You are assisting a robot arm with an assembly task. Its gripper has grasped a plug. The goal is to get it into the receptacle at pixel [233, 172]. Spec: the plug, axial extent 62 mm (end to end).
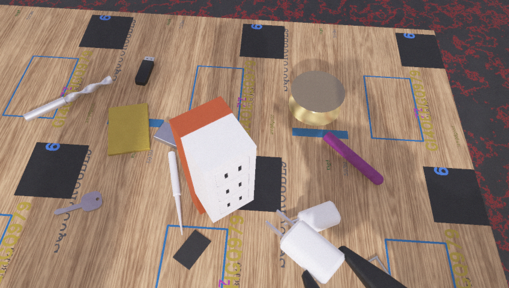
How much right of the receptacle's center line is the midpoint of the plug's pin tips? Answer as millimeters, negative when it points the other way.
5.1

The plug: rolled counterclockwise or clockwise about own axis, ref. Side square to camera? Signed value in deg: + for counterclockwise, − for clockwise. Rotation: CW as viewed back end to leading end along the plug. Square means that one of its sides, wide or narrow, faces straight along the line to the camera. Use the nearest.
-19

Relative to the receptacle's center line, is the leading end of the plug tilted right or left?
Left

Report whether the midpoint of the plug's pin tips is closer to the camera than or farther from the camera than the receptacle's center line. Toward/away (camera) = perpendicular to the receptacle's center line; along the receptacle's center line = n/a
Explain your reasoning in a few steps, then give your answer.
Leading end at (271, 216), receptacle at (233, 172)
Gap along the axis ≈ 43.8 mm
Pushed straight in, it lands at (242, 174)
Its miss has a component of 7.2 px farther from the camera
Scale that way ≈ 0.49 px/mm
Offset = 7.2 / 0.49 = 14.7 mm
=> Farther
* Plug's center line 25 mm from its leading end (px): (295, 237)
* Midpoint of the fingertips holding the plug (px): (322, 259)
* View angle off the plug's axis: 76°
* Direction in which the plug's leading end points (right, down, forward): [-0.73, -0.56, 0.40]
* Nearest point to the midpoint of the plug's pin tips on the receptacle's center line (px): (263, 216)
